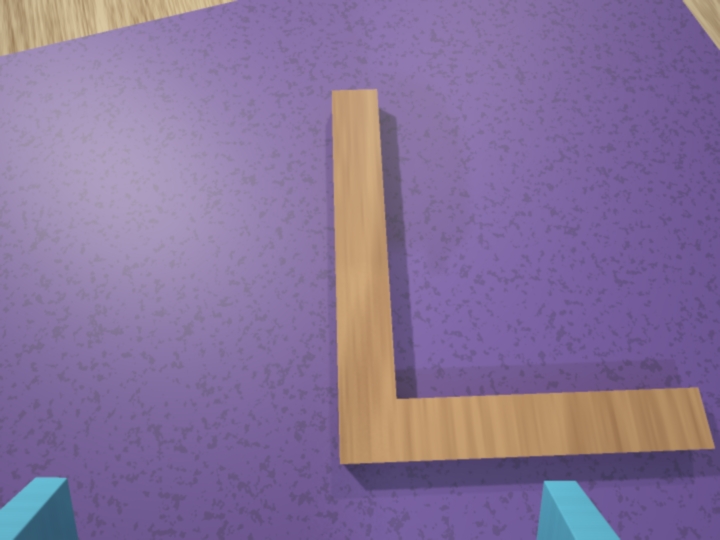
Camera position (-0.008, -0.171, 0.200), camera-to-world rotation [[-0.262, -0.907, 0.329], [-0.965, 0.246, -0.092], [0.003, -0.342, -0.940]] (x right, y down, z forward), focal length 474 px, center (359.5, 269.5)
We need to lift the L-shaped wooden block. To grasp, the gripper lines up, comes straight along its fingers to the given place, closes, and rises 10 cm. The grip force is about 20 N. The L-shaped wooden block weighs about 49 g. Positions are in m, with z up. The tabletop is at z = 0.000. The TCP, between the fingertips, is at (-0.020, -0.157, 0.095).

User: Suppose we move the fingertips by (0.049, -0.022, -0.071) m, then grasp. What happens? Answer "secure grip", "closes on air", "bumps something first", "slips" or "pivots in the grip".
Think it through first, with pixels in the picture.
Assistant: Open fingertips: (232, 336) and (474, 337)
Their height above the table: 0.024 m
Way in: clear.
Between the pads: nothing. They close 0.006 m short of it.
Answer: closes on air
